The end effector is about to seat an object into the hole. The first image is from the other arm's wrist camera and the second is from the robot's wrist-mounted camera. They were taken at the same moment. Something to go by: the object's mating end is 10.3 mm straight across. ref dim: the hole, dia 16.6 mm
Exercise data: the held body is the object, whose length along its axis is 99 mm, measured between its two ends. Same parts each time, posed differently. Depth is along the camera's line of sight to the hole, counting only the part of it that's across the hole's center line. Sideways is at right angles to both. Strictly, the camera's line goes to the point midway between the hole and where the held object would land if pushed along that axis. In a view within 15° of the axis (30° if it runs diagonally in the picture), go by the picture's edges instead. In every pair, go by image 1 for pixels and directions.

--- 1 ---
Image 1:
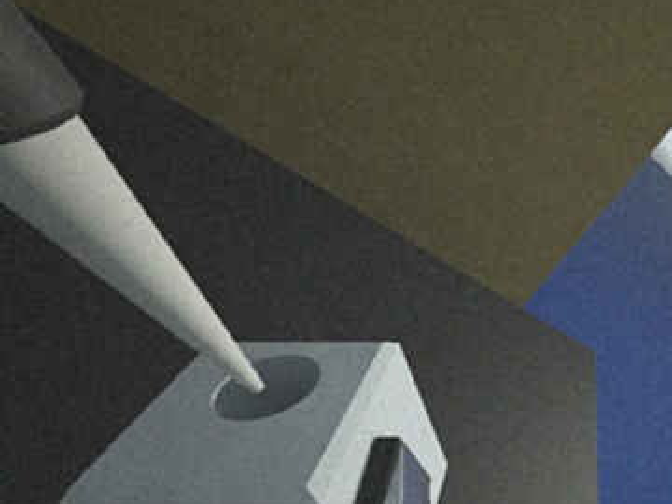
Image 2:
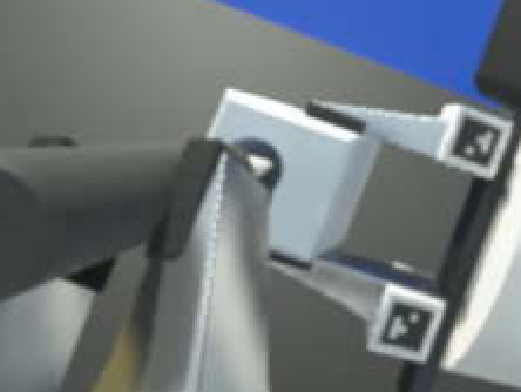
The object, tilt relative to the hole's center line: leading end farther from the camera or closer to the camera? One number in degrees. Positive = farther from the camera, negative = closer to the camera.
5
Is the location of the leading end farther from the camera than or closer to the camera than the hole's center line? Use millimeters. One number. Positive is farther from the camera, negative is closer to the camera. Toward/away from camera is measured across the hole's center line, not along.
-5.5
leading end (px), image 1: [256, 387]
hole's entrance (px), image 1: [268, 385]
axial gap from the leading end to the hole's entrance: 4.1 mm

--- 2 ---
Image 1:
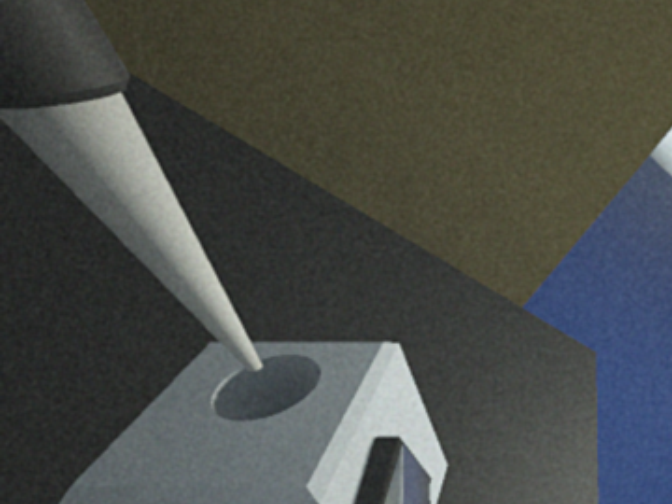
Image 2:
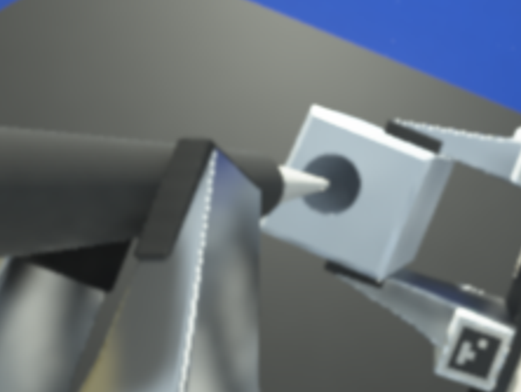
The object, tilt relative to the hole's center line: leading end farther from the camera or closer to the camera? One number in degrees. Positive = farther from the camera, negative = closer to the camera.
0
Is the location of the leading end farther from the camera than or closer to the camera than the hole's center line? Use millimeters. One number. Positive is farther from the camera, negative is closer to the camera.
0.0
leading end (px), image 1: [255, 367]
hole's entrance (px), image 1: [268, 385]
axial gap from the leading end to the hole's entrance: 4.0 mm

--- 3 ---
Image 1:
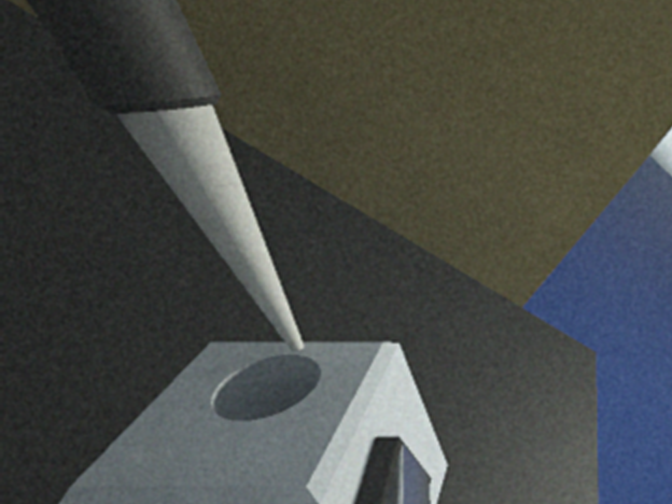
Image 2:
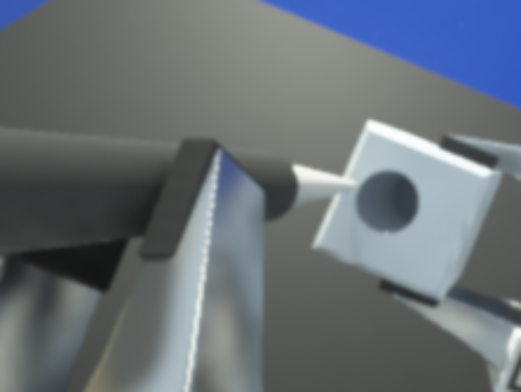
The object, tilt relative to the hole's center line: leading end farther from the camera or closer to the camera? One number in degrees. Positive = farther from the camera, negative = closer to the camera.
-6
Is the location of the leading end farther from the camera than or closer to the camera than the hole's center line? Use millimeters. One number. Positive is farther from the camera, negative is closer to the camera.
6.9
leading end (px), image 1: [297, 347]
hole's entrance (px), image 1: [268, 385]
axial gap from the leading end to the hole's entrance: 0.3 mm
